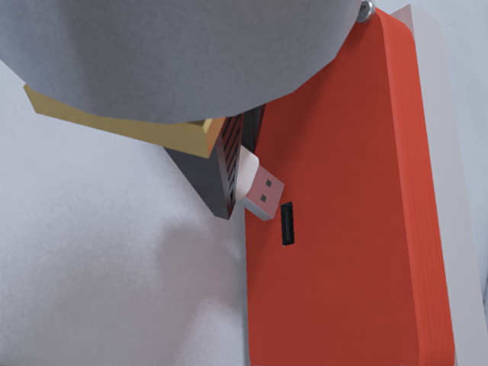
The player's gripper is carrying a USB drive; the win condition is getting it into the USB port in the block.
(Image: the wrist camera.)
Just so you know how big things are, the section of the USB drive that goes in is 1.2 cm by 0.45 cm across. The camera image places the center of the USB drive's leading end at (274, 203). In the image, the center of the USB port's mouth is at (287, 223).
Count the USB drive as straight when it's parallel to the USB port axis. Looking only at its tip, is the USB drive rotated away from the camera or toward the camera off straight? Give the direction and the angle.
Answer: Toward the camera, 9°

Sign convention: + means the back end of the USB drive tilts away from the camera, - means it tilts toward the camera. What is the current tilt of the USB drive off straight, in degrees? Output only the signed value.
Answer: +9

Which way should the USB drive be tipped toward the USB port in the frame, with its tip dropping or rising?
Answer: rising

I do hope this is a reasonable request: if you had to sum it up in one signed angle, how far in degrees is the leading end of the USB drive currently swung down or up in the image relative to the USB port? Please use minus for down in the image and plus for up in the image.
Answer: -23°

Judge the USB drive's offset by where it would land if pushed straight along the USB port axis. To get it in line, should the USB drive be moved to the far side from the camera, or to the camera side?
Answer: To the camera side, 3 mm.

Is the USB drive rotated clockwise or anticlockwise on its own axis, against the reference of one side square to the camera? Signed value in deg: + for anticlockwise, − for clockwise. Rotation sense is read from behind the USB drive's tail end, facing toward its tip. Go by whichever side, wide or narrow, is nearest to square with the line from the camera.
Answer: 35

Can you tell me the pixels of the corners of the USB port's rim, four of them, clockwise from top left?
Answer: (280, 204), (292, 200), (294, 243), (282, 246)

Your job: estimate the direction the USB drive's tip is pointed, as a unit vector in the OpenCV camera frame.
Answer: [0.72, 0.54, 0.44]

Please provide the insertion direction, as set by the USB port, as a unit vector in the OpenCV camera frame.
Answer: [0.76, 0.16, 0.63]

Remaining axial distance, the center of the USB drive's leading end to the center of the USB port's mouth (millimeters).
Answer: 4 mm

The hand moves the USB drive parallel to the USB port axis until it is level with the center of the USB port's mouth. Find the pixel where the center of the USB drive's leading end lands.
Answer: (283, 204)

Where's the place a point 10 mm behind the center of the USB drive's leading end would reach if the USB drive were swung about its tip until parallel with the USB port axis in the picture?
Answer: (248, 198)

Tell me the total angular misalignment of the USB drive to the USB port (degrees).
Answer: 25
